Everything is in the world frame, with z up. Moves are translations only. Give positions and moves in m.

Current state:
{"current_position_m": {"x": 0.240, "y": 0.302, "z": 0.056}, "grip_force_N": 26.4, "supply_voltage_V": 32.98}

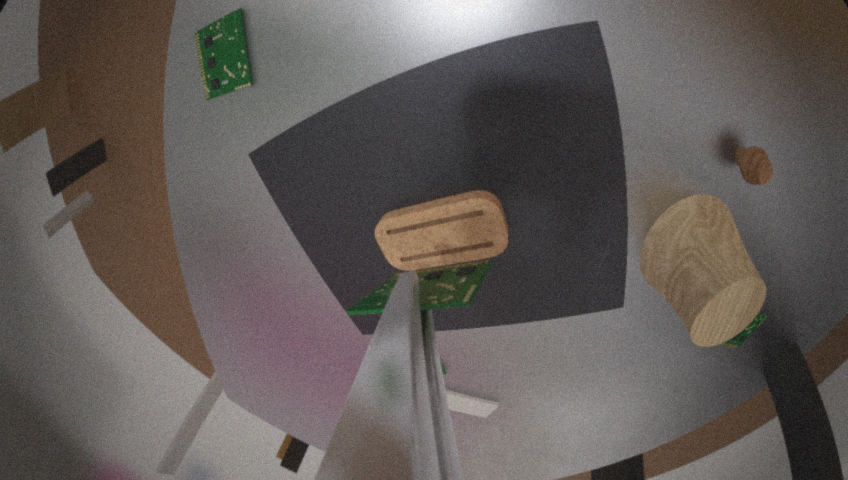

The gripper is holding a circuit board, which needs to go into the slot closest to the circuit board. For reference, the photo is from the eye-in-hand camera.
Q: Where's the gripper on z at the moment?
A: 0.056
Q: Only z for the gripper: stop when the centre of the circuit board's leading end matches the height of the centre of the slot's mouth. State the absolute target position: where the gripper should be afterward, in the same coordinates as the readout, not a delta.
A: {"x": 0.240, "y": 0.302, "z": 0.045}
